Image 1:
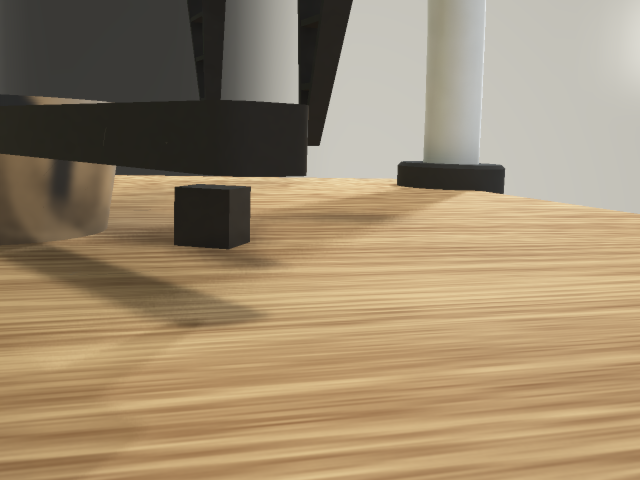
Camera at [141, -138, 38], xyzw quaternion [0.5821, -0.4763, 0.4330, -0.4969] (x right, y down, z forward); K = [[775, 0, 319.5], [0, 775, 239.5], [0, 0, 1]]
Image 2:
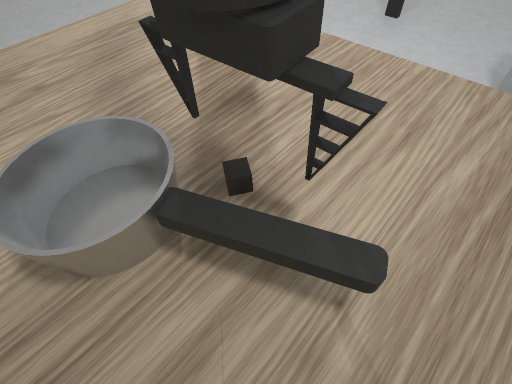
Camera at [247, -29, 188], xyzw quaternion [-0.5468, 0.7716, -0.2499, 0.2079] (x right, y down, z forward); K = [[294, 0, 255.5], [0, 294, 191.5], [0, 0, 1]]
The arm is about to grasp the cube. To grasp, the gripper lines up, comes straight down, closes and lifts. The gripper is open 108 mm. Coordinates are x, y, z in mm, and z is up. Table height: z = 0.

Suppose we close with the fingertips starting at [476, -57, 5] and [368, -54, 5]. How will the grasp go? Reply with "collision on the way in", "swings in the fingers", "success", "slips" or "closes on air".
success
